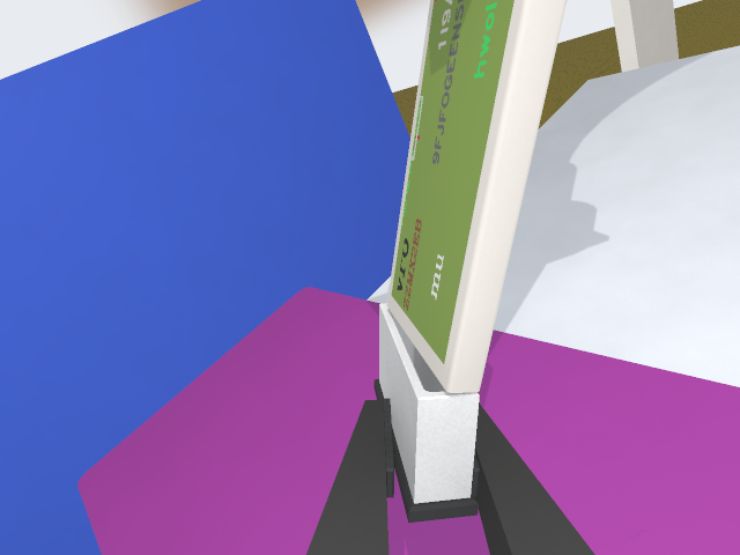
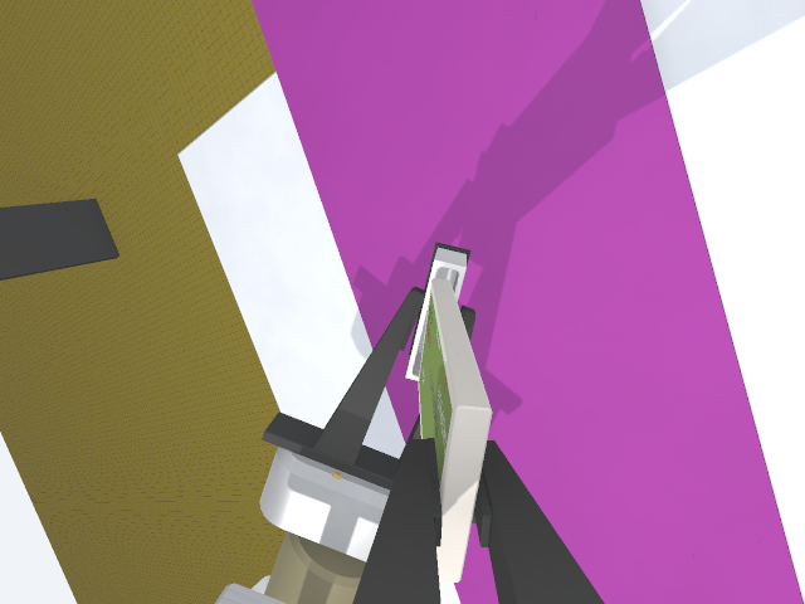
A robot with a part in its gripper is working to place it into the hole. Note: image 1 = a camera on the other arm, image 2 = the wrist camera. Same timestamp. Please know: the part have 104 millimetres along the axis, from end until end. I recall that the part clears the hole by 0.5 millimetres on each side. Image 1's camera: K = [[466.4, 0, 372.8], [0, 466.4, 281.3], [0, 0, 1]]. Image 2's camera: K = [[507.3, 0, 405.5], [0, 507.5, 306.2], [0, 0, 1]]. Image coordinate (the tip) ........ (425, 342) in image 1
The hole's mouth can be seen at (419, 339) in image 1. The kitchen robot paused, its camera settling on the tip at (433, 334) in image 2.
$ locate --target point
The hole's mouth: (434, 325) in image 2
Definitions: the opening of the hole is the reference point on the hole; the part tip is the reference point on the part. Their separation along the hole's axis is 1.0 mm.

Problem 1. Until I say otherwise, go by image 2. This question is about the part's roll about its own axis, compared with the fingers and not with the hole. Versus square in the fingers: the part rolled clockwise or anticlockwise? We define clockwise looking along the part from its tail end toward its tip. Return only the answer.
Clockwise
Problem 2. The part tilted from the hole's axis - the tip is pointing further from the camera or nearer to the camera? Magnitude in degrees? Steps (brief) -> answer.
Tip at (433, 334)
50 mm back along its center line: (442, 390)
If it were straight, that would be at (424, 385)
The difference has a component of 1.6 px further from the camera
At about 2.75 px/mm, that's 1.6 / 2.75 = 0.6 mm
Its tail end leans asin(0.6 / 50) = 1° that way, so its tip points nearer to the camera
So: Nearer, 1°
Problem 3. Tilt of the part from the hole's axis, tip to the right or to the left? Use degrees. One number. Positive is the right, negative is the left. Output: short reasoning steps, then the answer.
Tip at (433, 334)
50 mm back along its center line: (442, 390)
If it were straight, that would be at (424, 385)
The difference has a component of 18.5 px to the right
At about 3.04 px/mm, that's 18.5 / 3.04 = 6.1 mm
Its tail end leans asin(6.1 / 50) = 7° that way, so its tip points to the left
So: -7
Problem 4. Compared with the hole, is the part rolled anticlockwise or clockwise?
Anticlockwise
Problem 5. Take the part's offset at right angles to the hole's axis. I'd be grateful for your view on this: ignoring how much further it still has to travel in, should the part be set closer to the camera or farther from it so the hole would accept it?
closer
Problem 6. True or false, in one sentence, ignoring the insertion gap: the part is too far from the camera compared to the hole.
True, it is too far from the camera.
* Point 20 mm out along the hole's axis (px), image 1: (422, 268)
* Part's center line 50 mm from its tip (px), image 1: (459, 143)
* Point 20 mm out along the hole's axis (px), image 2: (431, 342)
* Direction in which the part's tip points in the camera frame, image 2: [0.00, -0.32, 0.95]
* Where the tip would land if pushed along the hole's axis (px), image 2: (433, 333)
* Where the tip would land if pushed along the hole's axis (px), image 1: (424, 345)
